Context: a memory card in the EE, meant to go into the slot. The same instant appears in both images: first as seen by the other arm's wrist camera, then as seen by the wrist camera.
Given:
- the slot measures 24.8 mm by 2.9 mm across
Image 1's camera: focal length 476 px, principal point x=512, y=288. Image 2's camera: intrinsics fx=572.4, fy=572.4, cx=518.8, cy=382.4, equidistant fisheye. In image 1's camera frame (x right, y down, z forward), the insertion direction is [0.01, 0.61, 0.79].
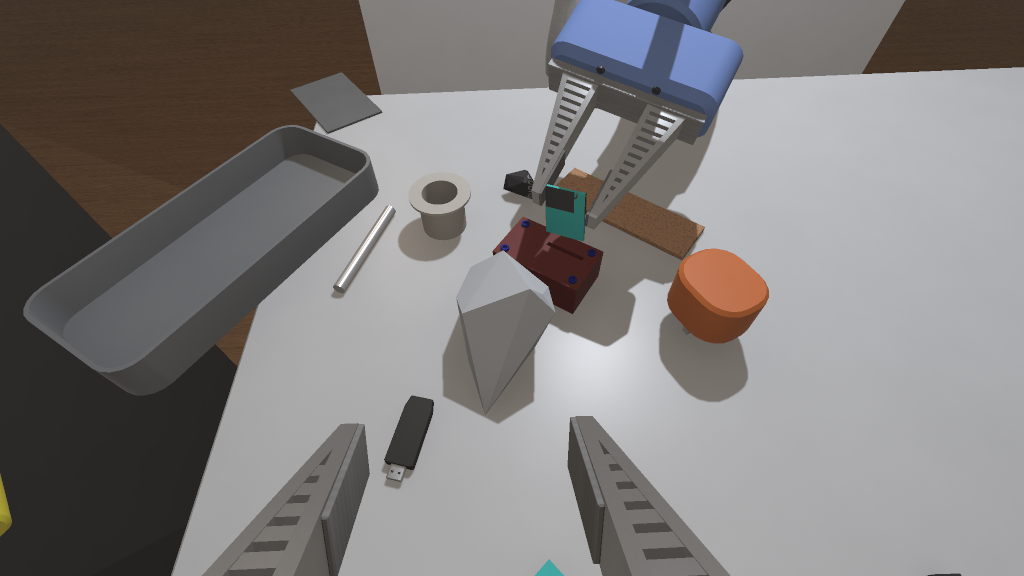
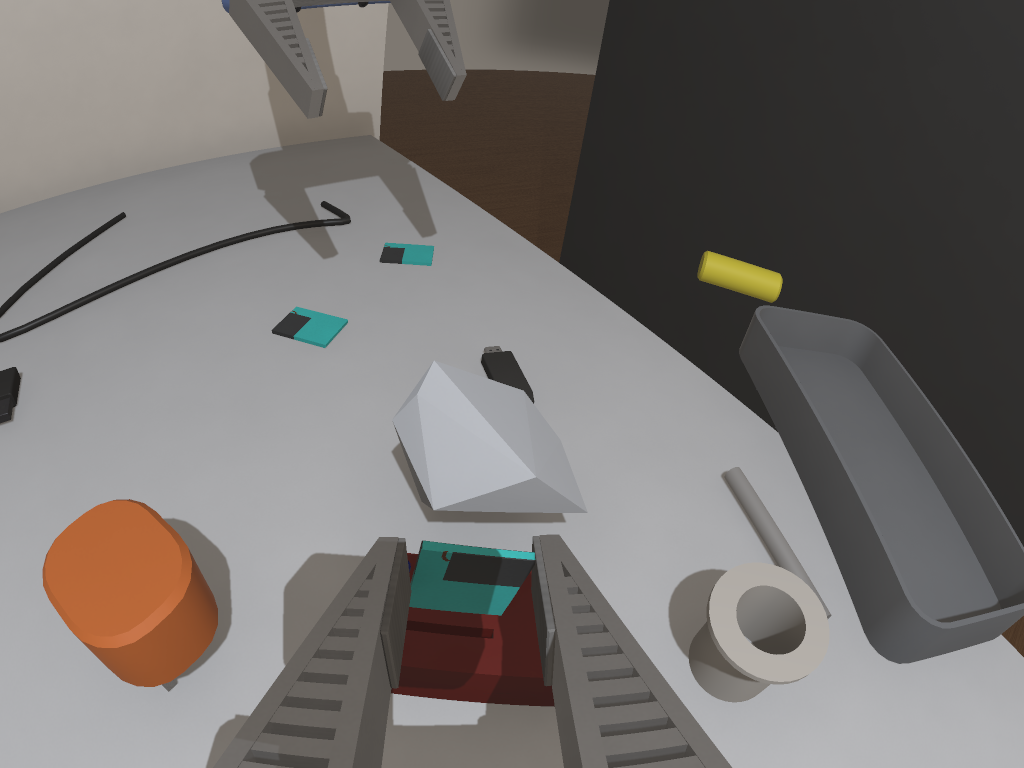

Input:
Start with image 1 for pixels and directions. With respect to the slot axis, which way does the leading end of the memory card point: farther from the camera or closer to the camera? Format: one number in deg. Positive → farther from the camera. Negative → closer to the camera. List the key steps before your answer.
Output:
Leading end at x=564, y=235
30 mm back along its center line: x=565, y=192
If it were straight, that would be at x=569, y=197
The difference has a component of 5.1 px farther from the camera
At about 1.23 px/mm, that's 5.1 / 1.23 = 4.1 mm
Its top leans asin(4.1 / 30) = 8° that way, so its leading end points closer to the camera
Answer: -8
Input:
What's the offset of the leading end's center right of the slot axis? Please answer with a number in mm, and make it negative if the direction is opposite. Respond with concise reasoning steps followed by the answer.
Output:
Leading end at x=564, y=235, slot at x=565, y=251
Gap along the axis ≈ 13.0 mm
Pushed straight in, it lands at x=563, y=250
Its miss has a component of 1.9 px left
Scale that way ≈ 1.63 px/mm
Offset = 1.9 / 1.63 = 1.2 mm
Answer: -1.2
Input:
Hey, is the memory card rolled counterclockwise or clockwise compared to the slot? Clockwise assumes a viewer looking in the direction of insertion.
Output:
counterclockwise
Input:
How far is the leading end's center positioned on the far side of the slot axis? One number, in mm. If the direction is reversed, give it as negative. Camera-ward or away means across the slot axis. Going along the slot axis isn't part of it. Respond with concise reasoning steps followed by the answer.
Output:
Image 1: leading end at x=564, y=235, slot at x=565, y=251
Image 2: leading end at x=454, y=608, slot at x=447, y=629
Let g be the gap along the axis, d the offset away from image 1's camera, and s the offset to the right in image 1
s ≈ -1.1 mm
In image 1 it looks 9.1 mm out along the axis: 0.67 g + 0.74 d = 9.1
In image 2 it looks 5.7 mm out along the axis: 0.43 g - 0.83 d - 0.35 s = 5.7
Solving: g = 13.1 mm, d = 0.4 mm
Answer: +0.4
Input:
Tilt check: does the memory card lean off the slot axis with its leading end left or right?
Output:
right
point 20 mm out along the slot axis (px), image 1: x=567, y=228
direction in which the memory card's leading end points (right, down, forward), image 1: [0.06, 0.72, 0.69]
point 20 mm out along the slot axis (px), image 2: x=450, y=594
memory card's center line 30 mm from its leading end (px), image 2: x=478, y=555
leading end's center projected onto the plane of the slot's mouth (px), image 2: x=452, y=630
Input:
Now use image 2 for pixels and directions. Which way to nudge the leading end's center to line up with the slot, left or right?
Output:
left
